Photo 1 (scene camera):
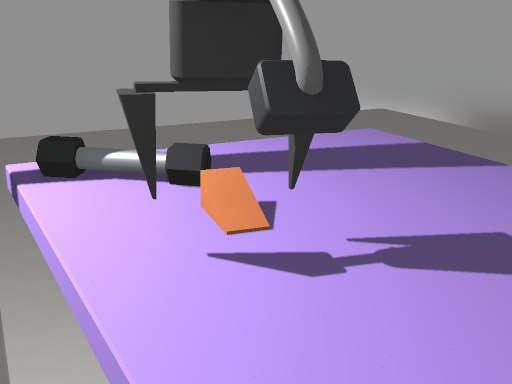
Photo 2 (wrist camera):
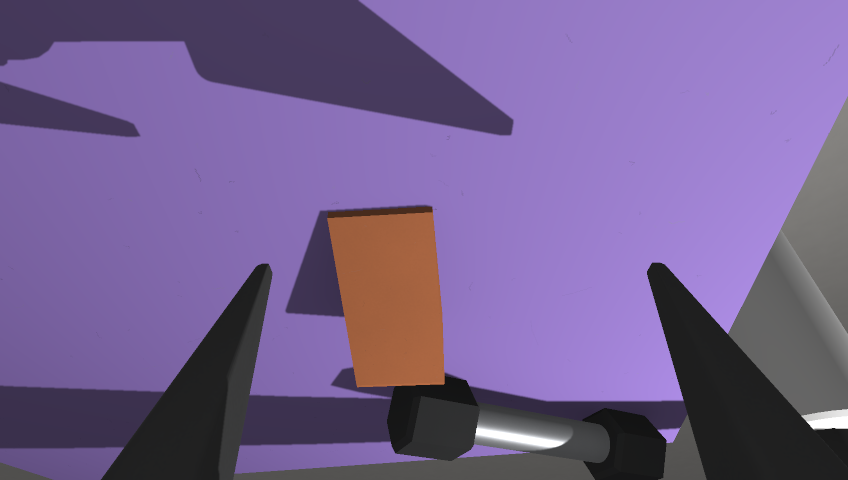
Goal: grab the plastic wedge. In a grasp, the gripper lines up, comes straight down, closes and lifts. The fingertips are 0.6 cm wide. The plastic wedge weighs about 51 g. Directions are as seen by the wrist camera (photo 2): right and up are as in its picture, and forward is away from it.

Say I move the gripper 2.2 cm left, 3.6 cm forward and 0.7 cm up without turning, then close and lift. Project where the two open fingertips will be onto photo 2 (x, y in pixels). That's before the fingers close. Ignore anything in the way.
(239, 243) and (537, 242)

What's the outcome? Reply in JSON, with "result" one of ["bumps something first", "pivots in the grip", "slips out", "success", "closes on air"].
{"result": "closes on air"}

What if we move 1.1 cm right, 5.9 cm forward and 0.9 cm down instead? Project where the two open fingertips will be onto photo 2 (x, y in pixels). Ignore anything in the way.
(345, 281) and (608, 280)

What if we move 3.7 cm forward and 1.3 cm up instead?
(303, 226) and (600, 225)
